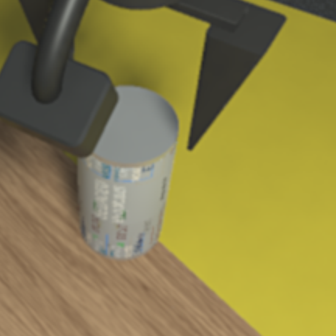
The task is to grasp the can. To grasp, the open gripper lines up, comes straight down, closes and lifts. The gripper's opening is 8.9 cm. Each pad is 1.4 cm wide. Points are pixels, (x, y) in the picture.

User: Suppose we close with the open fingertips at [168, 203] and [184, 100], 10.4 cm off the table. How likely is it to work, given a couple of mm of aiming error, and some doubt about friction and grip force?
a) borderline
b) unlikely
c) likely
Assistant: b
